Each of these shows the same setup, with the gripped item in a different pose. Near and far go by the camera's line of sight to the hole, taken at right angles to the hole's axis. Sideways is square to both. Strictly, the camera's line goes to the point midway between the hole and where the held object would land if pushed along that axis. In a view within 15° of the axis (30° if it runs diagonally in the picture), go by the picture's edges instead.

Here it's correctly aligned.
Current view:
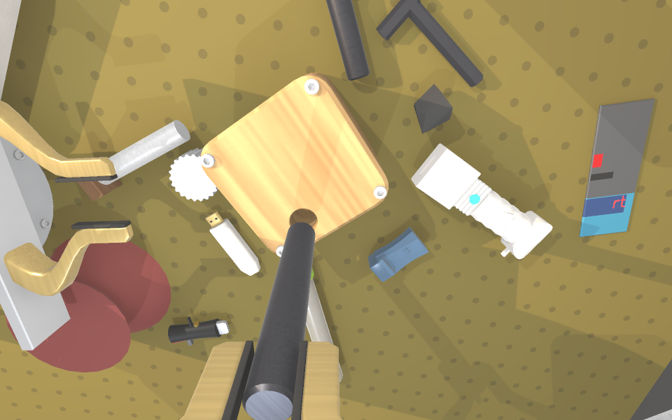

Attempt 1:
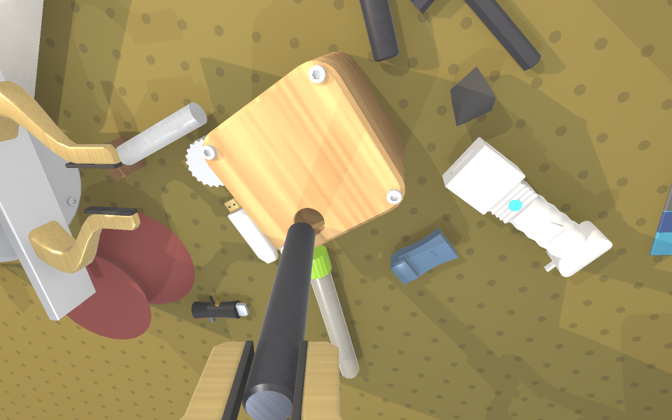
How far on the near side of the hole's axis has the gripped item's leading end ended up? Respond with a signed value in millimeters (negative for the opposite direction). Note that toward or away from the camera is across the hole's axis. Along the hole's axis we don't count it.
-5.9
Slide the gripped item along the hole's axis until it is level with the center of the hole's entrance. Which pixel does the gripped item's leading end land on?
[302, 232]
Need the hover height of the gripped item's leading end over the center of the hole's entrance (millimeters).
1.0

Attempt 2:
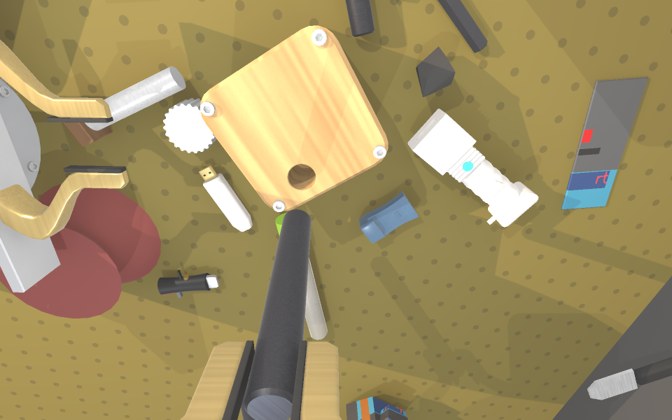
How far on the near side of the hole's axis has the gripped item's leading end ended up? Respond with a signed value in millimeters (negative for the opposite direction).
-9.8
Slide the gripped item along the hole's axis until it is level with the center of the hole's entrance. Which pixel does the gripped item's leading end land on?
[300, 198]
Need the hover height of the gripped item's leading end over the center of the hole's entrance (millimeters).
20.7

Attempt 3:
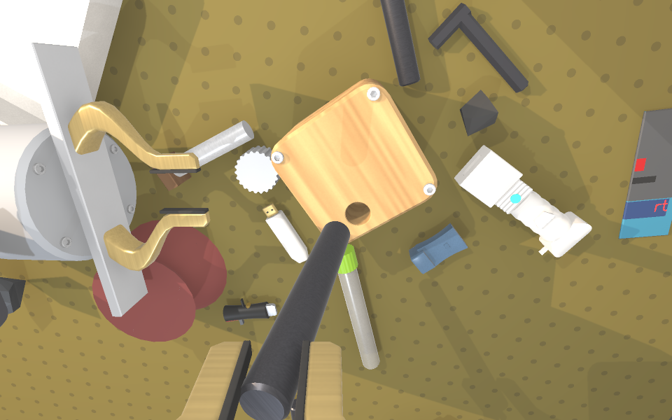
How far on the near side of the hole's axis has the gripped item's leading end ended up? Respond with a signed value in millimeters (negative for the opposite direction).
+4.3
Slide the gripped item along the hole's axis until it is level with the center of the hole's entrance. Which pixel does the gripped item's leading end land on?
[341, 204]
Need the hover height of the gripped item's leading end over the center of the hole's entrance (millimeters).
30.0

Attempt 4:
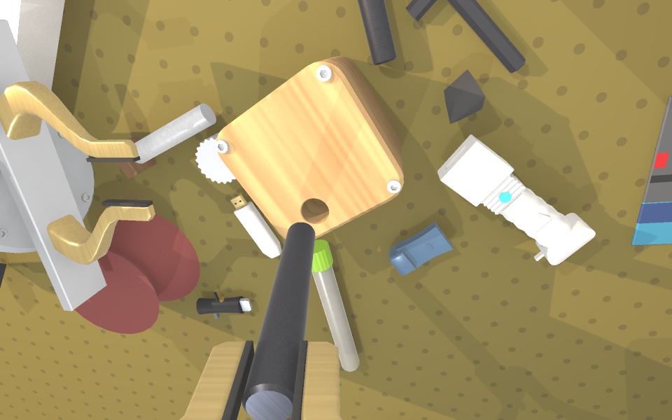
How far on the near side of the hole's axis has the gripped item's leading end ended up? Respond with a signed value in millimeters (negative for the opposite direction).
-5.1
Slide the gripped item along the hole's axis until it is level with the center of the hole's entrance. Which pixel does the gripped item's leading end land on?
[307, 220]
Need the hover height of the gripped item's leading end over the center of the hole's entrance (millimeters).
11.8

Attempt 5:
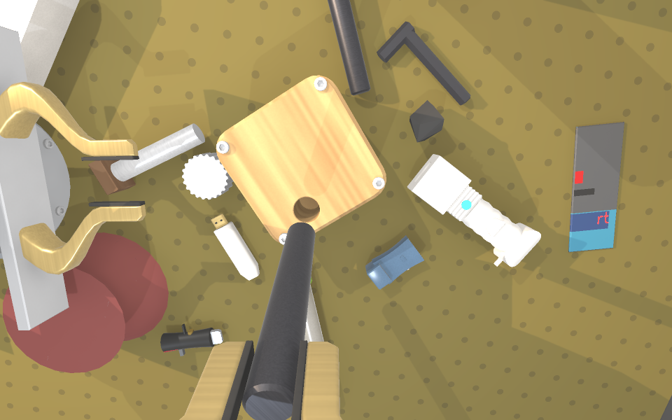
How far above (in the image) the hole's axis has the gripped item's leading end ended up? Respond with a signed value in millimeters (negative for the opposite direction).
-4.5
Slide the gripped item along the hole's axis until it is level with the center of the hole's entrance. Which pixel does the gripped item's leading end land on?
[305, 219]
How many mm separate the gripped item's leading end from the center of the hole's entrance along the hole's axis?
Hard to tell from nearly end-on: about 14 to 31 mm. A look from the side would settle it.
